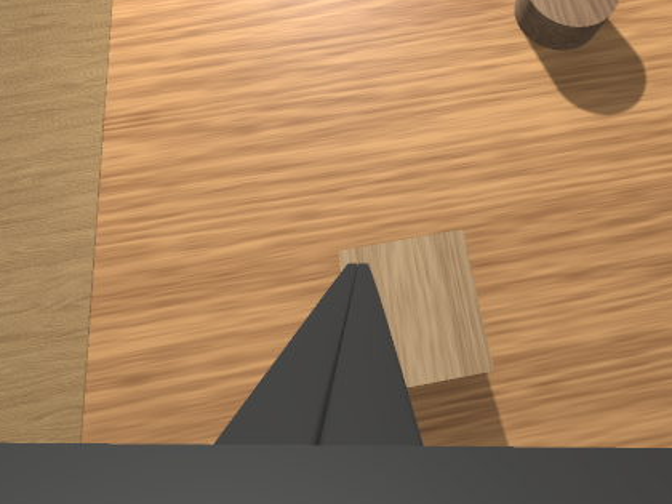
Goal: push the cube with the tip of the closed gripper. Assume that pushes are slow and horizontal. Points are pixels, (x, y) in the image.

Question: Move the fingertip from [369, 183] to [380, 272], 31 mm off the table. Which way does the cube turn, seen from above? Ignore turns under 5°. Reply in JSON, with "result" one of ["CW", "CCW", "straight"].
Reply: {"result": "CCW"}
